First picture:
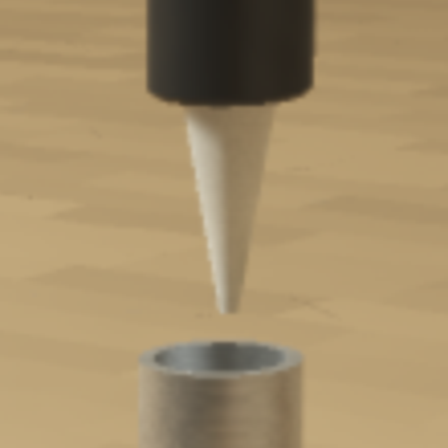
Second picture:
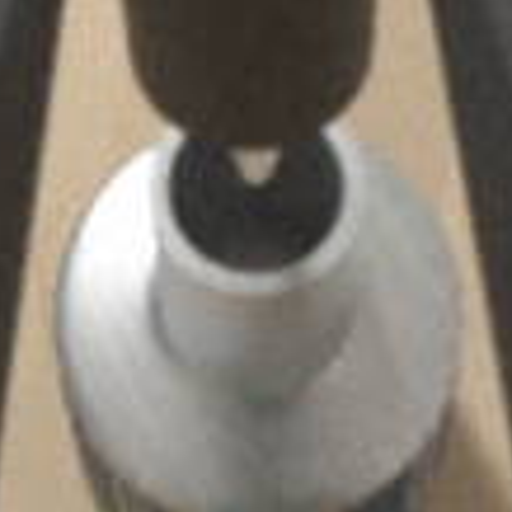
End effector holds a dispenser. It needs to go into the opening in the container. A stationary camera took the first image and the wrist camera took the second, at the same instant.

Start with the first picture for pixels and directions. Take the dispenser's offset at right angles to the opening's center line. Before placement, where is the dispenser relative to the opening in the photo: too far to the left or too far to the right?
It's too far to the right.
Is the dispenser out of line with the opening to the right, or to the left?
right
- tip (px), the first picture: (229, 311)
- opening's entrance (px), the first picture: (220, 357)
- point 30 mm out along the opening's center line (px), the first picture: (221, 124)
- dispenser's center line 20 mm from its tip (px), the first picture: (229, 155)
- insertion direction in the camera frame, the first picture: [0.04, 0.95, 0.30]
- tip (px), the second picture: (256, 171)
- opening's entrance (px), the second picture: (255, 186)
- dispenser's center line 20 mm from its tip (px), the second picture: (252, 78)
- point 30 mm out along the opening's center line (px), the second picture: (252, 46)
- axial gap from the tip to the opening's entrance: 6.1 mm
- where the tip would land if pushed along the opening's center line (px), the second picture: (257, 197)
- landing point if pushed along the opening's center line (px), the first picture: (229, 358)
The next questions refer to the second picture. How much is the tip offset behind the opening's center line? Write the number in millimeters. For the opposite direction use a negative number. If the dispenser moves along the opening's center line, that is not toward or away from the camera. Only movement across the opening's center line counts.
-1.1
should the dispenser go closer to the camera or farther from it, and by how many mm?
farther from the camera, 1.1 mm
